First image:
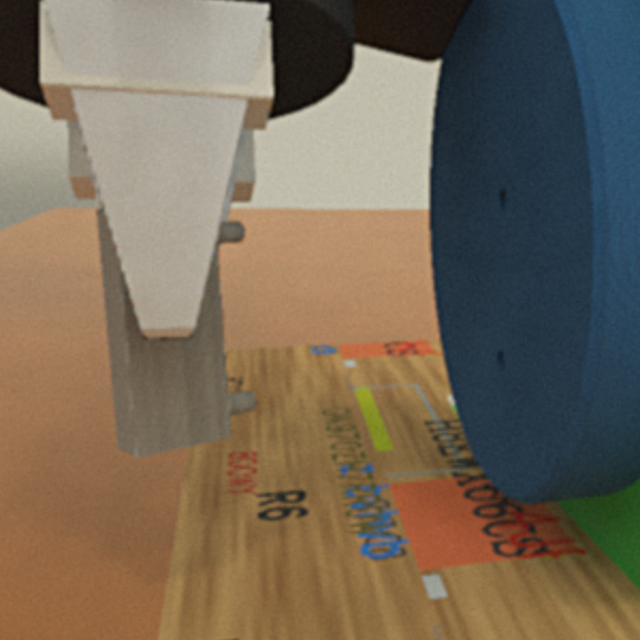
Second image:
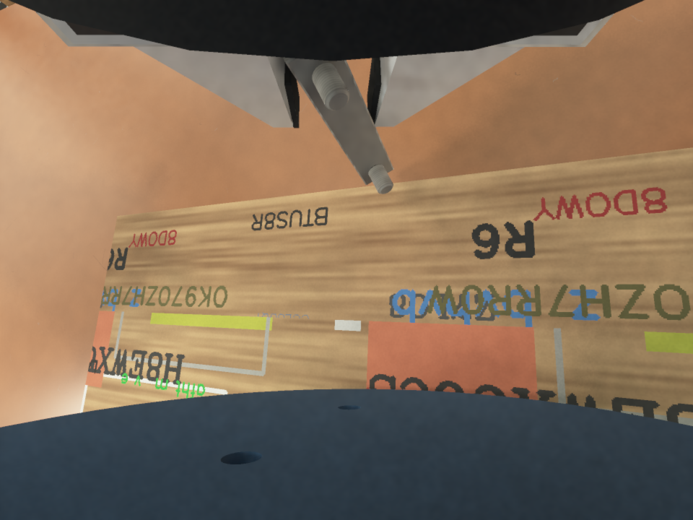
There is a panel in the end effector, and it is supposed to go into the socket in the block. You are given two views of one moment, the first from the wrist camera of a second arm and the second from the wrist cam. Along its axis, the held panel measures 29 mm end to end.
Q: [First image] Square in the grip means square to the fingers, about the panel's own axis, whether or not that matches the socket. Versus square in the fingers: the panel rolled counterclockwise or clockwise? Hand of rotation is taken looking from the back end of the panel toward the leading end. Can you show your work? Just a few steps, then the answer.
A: Across its leading end, its midline runs from (240, 221) to (253, 410)
Square in the fingers, that would run from (224, 226) to (270, 409)
So it's rolled about 22° clockwise
So: Clockwise
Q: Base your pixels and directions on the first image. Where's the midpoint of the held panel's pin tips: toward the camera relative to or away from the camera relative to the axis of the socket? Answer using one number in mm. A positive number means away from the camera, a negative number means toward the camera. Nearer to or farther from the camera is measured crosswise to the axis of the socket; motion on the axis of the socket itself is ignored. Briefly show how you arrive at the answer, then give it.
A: The first image: leading end at (247, 317), socket at (501, 281)
The second image: leading end at (367, 155), socket at (310, 425)
Let g be the gap along the axis, d the offset away from the first image's camera, and s the offset downward in the first image
s ≈ 5.5 mm
In the first image it looks 57.7 mm out along the axis: 0.96 g + 0.3 d = 57.7
In the second image it looks 12.6 mm across the axis (right is positive): 0.96 d + 0.29 s = 12.6
Solving: g = 56.5 mm, d = 11.5 mm
So: 11.5
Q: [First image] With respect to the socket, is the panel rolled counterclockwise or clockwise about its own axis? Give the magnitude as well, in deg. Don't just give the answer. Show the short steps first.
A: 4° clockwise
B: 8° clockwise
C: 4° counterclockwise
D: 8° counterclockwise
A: Across its leading end, its midline runs from (240, 221) to (253, 410)
Matched to the socket, that would run from (243, 221) to (250, 409)
So it's rolled about 4° counterclockwise
So: C
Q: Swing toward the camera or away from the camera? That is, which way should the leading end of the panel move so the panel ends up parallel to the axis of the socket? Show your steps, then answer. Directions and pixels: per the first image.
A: If it were straight, the panel would be seen about 87° from end-on
It's seen about 64° from end-on
Its back end leans 87 - 64 = 23° toward the camera, so its leading end points away from the camera
So: Toward
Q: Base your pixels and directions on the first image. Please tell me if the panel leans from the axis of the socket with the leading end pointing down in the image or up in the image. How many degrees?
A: Up, 4°
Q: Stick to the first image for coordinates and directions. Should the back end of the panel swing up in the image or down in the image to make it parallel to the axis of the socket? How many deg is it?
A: Up, 4°
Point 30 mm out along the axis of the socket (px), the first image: (374, 286)
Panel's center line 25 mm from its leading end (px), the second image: (328, 81)
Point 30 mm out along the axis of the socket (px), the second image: (311, 267)
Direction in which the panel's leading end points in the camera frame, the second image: [0.38, 0.86, -0.35]
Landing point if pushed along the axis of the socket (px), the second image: (375, 421)
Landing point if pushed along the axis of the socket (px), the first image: (489, 305)
